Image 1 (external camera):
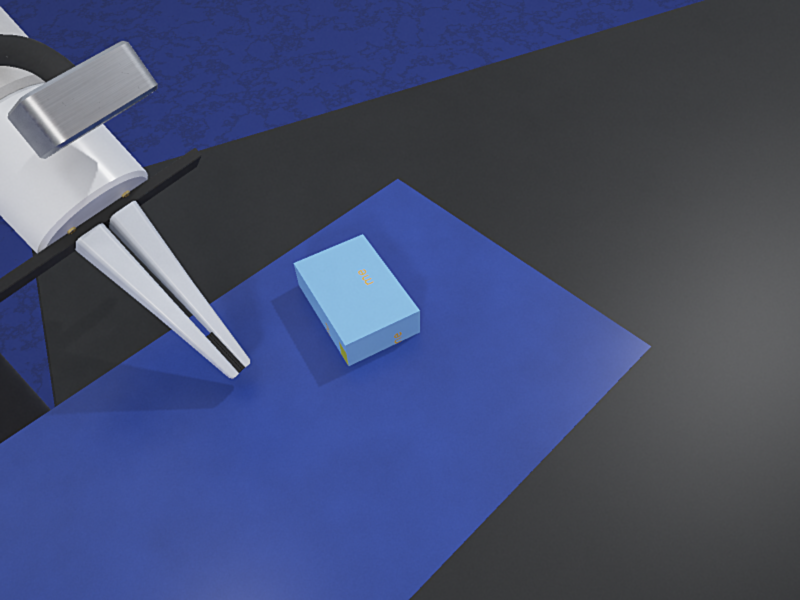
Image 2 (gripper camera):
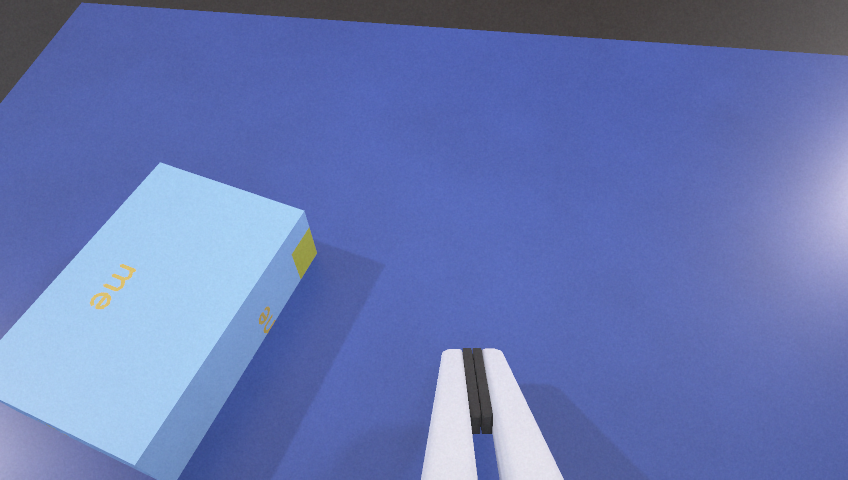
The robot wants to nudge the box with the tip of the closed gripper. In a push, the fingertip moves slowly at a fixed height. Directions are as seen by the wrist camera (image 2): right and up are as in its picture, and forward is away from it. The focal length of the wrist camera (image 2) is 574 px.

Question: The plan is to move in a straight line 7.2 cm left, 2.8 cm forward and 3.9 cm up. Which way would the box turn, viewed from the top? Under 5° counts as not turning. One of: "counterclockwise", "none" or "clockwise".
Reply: counterclockwise

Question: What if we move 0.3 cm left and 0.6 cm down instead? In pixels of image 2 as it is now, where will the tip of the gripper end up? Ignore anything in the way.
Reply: (460, 380)

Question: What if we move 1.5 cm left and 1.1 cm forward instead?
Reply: (411, 347)
